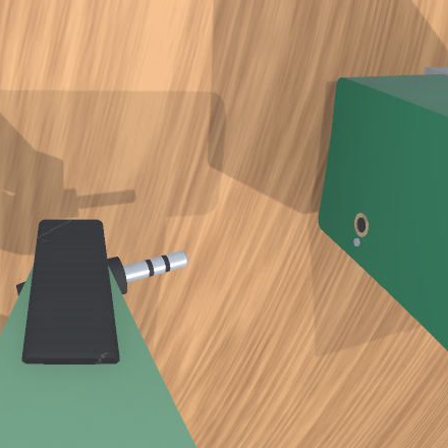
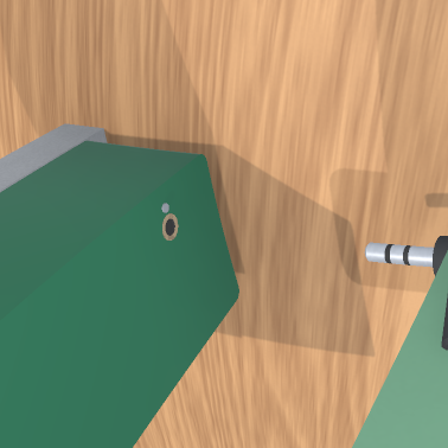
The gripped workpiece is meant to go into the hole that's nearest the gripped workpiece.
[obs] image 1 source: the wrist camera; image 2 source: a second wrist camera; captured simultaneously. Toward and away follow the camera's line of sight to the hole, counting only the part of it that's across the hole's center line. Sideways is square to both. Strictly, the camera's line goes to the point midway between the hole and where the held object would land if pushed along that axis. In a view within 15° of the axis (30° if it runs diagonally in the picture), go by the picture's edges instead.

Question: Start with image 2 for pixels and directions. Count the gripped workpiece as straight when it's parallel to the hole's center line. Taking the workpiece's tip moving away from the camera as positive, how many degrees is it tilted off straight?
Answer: 10°
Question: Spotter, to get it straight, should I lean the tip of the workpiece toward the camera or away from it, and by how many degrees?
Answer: Toward the camera, 10°
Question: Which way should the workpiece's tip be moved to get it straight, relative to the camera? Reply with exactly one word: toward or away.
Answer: toward
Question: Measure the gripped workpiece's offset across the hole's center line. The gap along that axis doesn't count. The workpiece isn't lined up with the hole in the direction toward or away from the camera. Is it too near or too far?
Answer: Too near
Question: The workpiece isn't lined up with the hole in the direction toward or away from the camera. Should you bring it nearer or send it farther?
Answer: Farther
